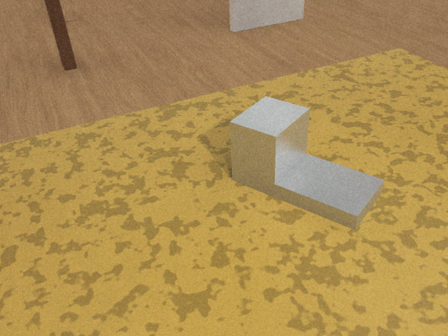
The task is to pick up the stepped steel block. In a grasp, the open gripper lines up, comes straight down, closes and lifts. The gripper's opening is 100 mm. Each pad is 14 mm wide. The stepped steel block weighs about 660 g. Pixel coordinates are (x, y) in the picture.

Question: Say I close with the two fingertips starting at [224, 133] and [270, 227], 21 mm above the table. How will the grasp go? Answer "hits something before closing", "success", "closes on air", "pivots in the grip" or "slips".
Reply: slips
